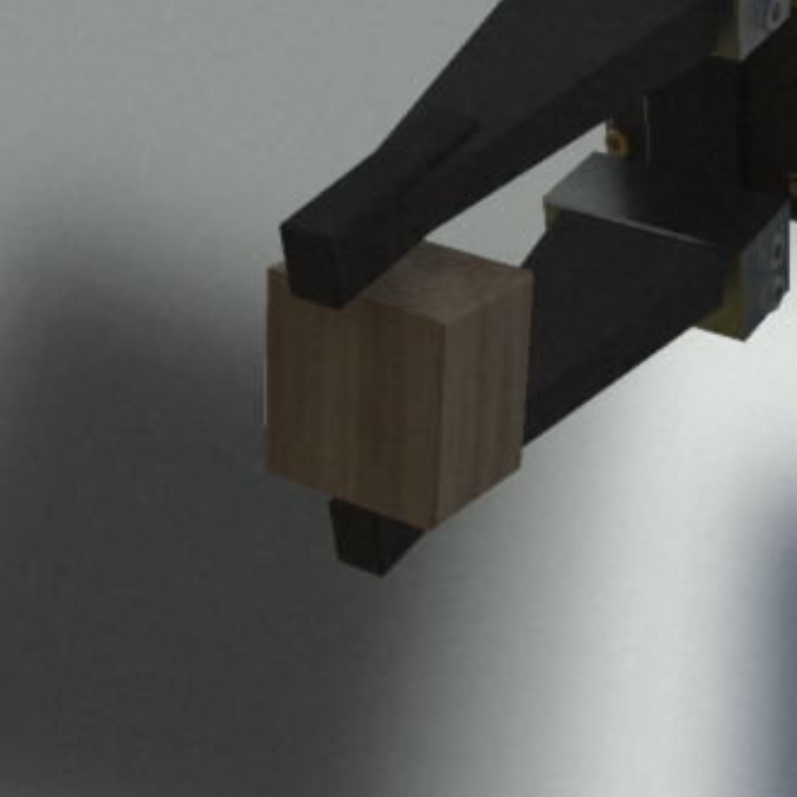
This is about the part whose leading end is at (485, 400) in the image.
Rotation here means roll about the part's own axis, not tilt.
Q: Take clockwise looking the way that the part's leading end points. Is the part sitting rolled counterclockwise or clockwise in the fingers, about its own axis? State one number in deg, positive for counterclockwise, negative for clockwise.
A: 14

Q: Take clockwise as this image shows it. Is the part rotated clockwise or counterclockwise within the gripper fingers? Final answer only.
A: Clockwise
